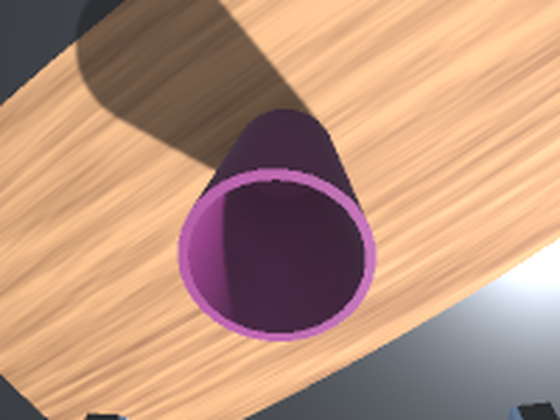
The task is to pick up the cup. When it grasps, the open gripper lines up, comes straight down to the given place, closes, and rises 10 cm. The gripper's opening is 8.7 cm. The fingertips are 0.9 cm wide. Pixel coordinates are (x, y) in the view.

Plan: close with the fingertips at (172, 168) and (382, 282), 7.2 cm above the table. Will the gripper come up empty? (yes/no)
no
